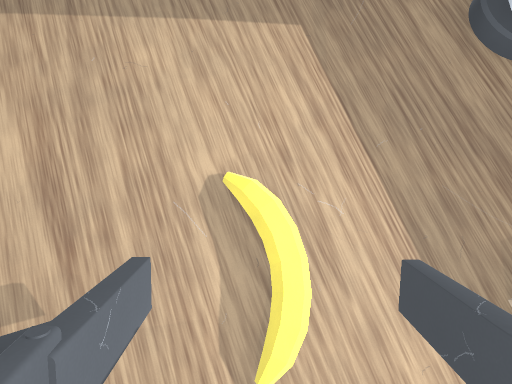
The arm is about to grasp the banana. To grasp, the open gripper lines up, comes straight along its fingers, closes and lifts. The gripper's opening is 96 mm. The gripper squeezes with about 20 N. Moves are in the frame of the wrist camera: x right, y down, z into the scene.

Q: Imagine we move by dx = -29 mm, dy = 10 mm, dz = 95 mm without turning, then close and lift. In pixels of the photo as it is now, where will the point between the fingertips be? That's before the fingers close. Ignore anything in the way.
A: (224, 260)

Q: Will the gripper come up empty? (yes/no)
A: yes

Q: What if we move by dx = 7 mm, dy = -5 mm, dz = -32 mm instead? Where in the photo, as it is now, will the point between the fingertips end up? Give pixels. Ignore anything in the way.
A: (307, 298)

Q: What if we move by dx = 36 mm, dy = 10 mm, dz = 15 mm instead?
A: (357, 298)
